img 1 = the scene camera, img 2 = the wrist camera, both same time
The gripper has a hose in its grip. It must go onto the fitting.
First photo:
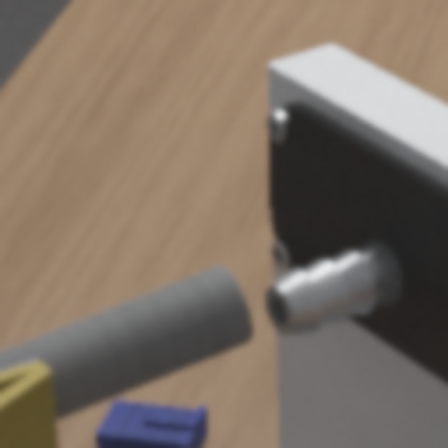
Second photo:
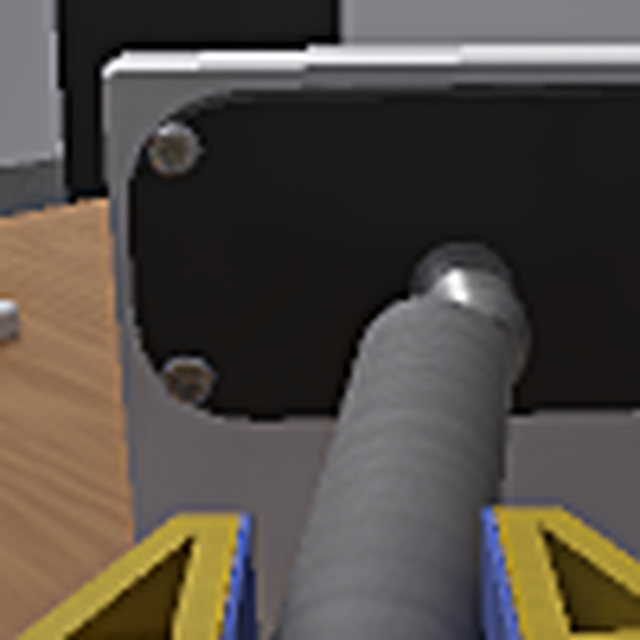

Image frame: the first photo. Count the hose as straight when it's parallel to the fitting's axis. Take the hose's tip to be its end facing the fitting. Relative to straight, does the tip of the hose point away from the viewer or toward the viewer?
toward
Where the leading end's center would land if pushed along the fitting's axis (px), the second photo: (432, 344)
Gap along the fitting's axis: 5.6 mm
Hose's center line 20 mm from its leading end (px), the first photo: (121, 349)
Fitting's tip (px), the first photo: (278, 311)
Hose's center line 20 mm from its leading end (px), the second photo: (411, 491)
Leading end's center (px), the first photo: (235, 303)
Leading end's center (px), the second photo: (436, 365)
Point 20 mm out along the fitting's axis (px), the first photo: (173, 349)
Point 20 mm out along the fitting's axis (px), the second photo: (499, 444)
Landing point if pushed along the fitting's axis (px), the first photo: (264, 293)
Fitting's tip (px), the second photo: (477, 358)
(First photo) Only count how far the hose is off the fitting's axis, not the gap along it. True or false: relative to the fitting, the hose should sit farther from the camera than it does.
False
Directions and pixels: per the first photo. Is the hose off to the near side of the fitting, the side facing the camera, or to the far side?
far
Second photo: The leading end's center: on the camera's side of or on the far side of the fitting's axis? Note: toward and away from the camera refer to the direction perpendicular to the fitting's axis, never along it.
Camera's side
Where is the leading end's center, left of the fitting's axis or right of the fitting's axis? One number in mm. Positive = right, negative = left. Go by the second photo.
-3.6
